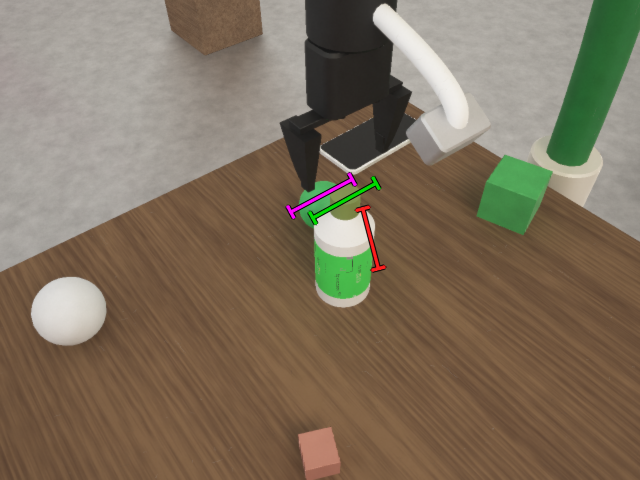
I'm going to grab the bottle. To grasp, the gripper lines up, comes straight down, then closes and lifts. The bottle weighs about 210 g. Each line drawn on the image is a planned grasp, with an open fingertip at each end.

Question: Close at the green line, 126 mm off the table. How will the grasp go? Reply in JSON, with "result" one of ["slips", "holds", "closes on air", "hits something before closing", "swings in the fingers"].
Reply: {"result": "holds"}

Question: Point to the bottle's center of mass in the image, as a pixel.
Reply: (343, 251)
